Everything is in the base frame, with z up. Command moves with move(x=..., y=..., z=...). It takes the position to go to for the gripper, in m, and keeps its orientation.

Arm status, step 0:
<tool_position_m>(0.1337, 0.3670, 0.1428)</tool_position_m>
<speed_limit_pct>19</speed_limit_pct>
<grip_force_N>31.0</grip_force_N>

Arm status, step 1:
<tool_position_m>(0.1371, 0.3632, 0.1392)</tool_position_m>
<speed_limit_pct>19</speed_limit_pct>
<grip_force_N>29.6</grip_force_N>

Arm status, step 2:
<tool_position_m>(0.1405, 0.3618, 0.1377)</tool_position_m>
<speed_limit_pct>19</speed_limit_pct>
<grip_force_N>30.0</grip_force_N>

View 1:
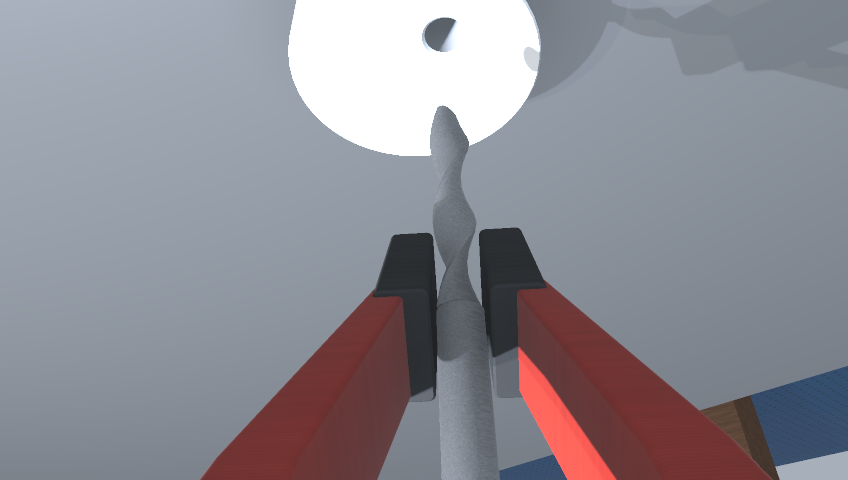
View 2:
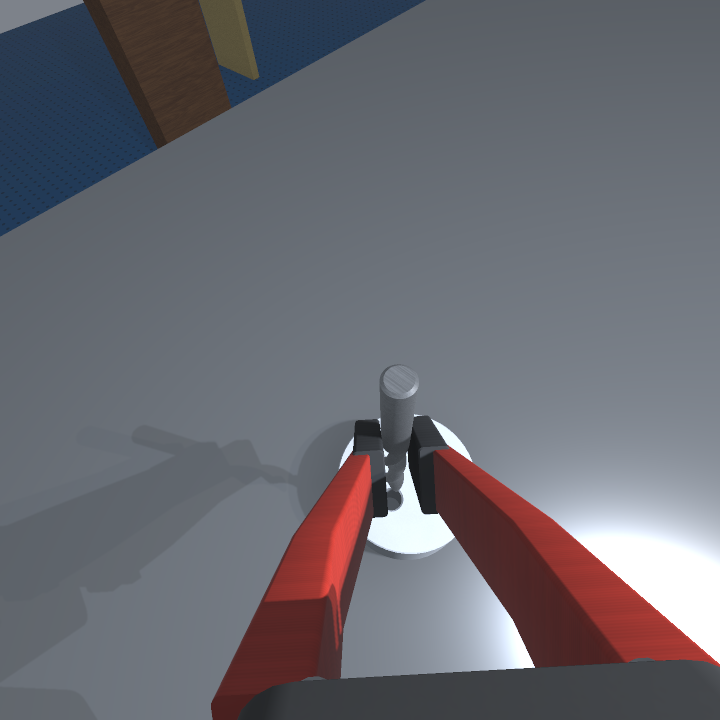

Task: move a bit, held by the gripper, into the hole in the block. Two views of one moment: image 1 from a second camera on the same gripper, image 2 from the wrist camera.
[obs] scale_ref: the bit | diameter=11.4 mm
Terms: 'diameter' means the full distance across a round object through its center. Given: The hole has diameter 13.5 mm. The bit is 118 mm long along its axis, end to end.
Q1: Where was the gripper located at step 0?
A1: (0.1337, 0.3670, 0.1428)

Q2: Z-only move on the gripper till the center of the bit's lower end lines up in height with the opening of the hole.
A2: move(x=0.1405, y=0.3618, z=0.0989)
